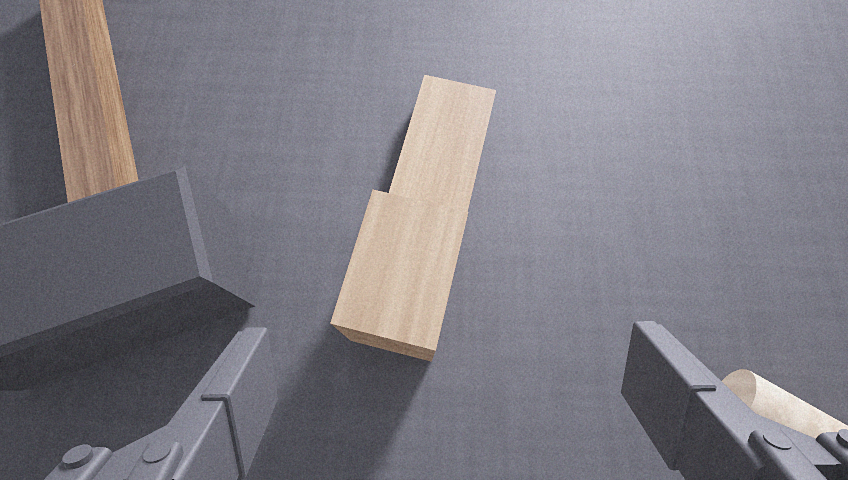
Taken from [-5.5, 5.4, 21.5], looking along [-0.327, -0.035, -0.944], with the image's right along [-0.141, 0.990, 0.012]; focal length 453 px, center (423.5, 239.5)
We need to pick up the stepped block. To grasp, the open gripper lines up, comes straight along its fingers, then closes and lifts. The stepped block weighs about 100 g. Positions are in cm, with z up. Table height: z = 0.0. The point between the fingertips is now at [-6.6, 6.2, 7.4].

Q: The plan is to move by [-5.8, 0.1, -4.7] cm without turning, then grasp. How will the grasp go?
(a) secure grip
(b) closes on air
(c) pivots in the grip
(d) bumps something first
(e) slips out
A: a

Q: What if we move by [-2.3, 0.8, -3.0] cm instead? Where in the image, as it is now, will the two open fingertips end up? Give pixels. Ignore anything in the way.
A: [333, 310] and [613, 306]

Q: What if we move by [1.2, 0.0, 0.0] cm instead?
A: [263, 405] and [626, 398]

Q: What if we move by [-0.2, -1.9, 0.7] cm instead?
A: [205, 347] and [572, 341]

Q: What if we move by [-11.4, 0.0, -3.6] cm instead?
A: [359, 115] and [590, 113]

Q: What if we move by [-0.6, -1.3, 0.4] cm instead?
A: [232, 337] and [589, 331]

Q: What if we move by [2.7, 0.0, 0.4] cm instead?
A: [244, 465] and [632, 457]

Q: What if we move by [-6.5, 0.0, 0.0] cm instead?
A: [320, 172] and [625, 169]
